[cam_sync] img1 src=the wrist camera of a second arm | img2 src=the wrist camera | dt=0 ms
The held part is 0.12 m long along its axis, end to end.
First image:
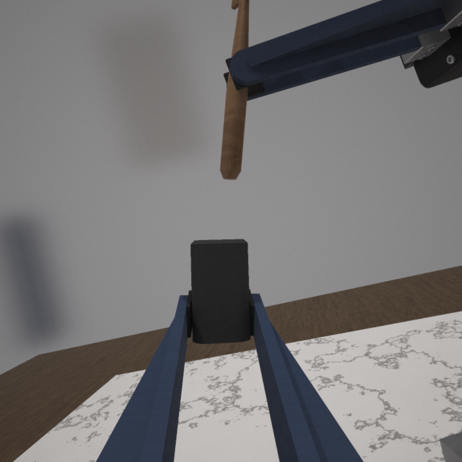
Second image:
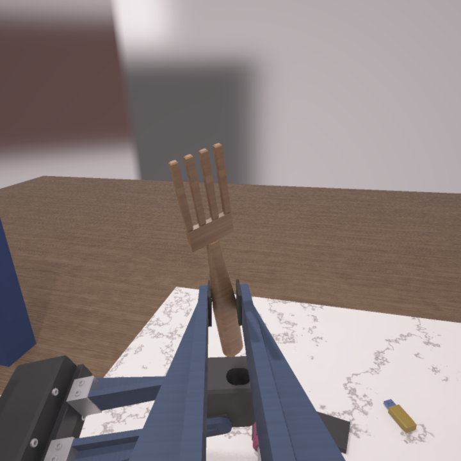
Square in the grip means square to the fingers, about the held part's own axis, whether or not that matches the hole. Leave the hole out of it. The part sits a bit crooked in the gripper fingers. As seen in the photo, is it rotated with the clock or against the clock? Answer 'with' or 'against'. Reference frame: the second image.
against
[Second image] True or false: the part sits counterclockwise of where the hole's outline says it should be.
True.
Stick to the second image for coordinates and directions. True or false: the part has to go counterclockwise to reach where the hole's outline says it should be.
False.
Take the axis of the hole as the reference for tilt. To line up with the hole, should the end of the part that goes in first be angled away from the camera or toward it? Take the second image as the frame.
toward
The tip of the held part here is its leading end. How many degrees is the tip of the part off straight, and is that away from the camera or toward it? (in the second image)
6°, away from the camera
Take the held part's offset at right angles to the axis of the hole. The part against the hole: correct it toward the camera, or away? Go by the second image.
away
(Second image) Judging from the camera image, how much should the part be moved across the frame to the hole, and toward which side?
3 mm toward the right
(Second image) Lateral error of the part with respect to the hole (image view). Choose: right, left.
Left
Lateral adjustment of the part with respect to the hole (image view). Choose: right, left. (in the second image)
Right
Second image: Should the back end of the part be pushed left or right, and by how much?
Right, 6°
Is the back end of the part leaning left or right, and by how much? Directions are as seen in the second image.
Left, 6°
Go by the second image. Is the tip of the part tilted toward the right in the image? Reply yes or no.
yes
